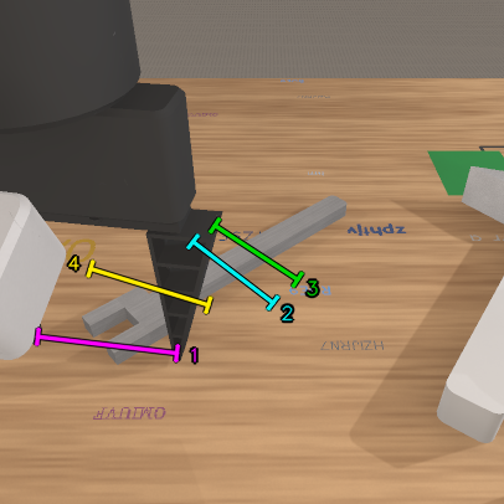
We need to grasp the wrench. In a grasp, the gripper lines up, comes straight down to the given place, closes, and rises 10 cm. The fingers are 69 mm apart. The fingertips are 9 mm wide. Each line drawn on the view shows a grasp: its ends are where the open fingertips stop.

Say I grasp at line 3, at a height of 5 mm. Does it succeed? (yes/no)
yes
